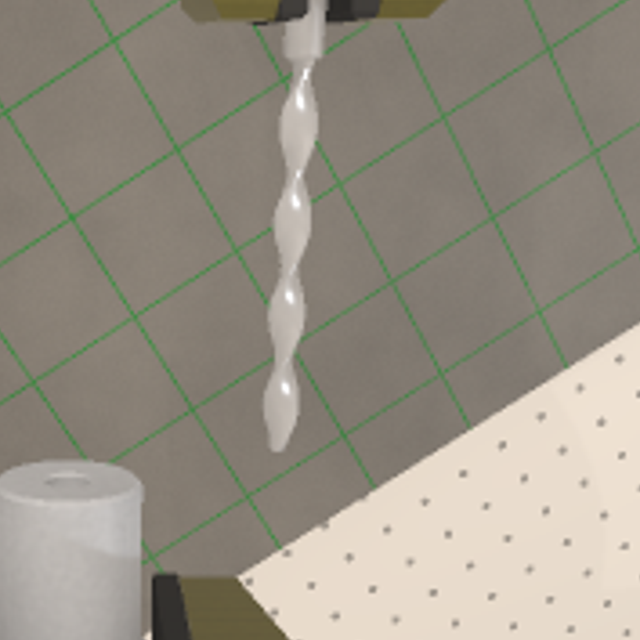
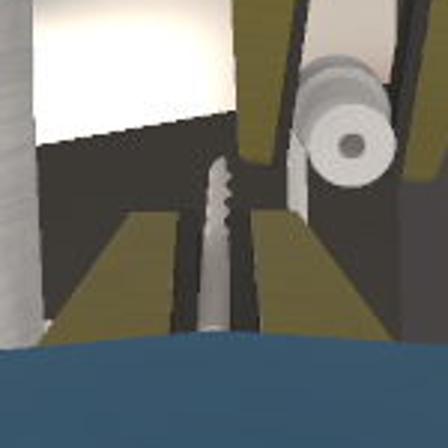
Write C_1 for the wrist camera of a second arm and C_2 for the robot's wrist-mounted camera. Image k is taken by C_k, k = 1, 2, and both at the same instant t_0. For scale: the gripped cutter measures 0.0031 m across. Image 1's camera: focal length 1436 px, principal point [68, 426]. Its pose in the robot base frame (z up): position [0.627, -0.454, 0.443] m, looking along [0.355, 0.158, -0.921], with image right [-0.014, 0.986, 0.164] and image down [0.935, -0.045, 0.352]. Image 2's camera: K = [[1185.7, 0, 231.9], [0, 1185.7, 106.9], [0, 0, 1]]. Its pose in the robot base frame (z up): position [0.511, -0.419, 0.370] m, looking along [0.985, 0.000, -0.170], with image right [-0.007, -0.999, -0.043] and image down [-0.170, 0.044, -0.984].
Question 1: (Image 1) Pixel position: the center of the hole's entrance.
[67, 479]
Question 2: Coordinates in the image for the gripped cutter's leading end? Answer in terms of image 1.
[277, 446]
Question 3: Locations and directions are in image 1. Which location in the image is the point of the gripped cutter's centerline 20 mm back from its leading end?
[293, 212]
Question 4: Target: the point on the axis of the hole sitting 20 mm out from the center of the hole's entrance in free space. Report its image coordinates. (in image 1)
[66, 236]
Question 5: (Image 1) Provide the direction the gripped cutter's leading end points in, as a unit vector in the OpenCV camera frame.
[-0.02, 0.95, 0.30]
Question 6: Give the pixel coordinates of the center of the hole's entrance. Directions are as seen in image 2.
[352, 146]
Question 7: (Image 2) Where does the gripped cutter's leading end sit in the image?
[220, 167]
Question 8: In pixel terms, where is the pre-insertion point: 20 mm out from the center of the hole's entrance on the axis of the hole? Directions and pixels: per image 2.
[369, 195]
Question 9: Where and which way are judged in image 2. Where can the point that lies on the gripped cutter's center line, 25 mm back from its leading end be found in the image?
[217, 225]
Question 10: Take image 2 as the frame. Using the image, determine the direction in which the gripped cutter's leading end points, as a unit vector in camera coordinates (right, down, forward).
[0.00, -0.22, 0.97]
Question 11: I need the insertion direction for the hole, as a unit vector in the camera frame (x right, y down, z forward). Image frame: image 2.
[-0.01, -0.27, 0.96]
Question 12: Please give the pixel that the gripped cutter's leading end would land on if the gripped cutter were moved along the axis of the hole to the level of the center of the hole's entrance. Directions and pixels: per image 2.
[220, 163]
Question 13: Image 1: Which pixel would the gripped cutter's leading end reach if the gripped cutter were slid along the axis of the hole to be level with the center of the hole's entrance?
[277, 463]
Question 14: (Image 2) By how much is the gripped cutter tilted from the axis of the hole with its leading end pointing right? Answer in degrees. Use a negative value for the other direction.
0
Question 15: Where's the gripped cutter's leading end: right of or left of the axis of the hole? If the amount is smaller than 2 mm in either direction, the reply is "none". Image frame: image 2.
left
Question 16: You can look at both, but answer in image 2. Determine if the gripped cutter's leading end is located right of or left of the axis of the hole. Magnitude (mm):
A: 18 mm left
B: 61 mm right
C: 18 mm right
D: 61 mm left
A
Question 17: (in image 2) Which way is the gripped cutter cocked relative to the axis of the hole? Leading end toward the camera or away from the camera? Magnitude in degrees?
3° away
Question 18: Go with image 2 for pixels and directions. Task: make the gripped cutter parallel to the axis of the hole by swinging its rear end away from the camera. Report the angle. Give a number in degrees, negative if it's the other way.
+3
